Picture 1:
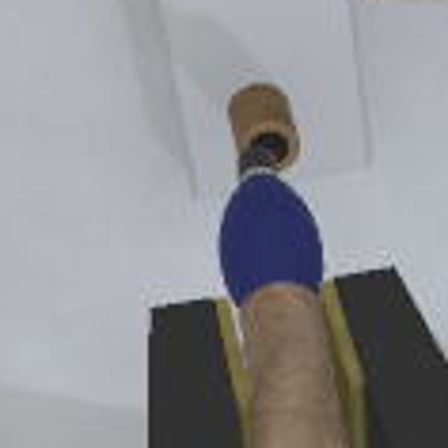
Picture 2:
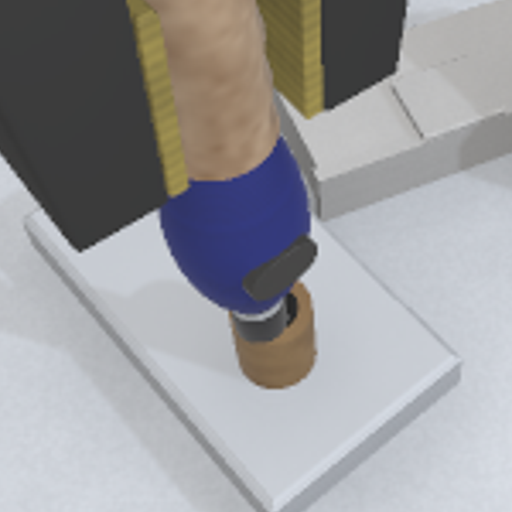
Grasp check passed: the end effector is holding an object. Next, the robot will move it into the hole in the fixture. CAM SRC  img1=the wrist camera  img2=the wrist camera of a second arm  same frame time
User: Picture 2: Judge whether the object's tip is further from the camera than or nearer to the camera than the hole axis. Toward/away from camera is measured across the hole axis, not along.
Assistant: Nearer

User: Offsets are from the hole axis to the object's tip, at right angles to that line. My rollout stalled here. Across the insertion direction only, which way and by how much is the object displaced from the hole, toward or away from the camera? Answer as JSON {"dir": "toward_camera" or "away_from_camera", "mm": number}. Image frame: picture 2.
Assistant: {"dir": "toward_camera", "mm": 1.9}

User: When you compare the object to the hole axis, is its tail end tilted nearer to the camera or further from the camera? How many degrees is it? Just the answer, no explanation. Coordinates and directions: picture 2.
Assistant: 1 degree nearer

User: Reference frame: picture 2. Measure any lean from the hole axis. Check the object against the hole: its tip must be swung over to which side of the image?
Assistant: Left
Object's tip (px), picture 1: x=256, y=162
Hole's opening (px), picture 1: x=268, y=148
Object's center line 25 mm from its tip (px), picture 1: x=274, y=277
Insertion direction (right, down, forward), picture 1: [-0.04, -0.55, 0.84]
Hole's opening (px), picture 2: x=270, y=308
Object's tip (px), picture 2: x=261, y=320
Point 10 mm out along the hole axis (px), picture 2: x=263, y=256
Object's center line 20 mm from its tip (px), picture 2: x=235, y=214
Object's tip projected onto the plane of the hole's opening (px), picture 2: x=261, y=326
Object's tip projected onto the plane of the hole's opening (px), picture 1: x=255, y=157
